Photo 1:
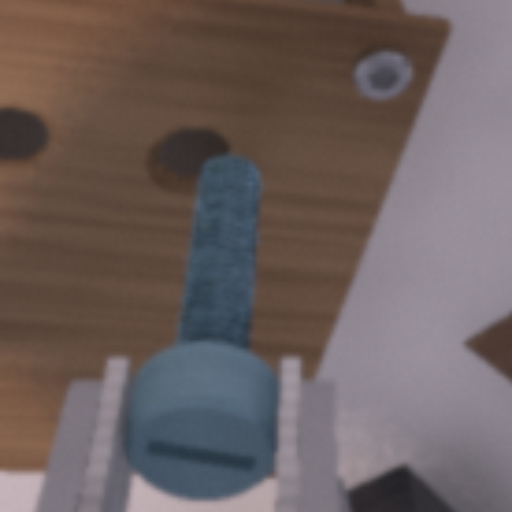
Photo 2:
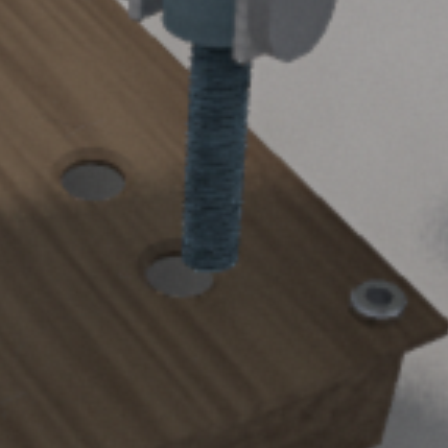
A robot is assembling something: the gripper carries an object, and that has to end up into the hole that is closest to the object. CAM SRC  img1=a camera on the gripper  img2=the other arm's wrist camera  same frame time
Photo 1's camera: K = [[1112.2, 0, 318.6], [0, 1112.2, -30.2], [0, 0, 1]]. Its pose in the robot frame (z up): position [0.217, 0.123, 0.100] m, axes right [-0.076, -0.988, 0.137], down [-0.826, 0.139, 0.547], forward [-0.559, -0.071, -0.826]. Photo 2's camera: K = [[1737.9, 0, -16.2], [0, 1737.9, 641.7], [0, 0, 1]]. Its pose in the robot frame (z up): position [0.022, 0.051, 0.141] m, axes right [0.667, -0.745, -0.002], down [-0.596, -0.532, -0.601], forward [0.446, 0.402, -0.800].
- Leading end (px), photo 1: [230, 177]
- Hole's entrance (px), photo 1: [194, 161]
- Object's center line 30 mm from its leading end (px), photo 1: [202, 444]
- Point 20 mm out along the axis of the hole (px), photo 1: [205, 326]
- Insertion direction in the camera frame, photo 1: [-0.14, -0.55, 0.83]
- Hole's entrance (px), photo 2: [180, 267]
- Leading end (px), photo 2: [209, 258]
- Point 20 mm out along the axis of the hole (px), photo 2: [199, 106]
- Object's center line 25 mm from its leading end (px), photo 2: [223, 25]
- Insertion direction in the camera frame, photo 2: [0.00, 0.60, 0.80]
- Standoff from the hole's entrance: 3.1 mm
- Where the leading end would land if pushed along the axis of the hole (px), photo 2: [206, 281]
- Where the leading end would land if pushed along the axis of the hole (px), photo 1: [228, 155]
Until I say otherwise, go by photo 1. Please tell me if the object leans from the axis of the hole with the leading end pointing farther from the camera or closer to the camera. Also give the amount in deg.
Farther, 5°
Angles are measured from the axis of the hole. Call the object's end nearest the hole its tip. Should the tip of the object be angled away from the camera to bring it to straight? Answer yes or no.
no
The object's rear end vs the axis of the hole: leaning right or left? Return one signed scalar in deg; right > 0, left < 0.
-8
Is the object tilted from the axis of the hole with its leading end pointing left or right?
Right
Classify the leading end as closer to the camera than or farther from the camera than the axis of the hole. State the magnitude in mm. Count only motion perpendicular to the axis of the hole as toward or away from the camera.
Closer, 0.3 mm
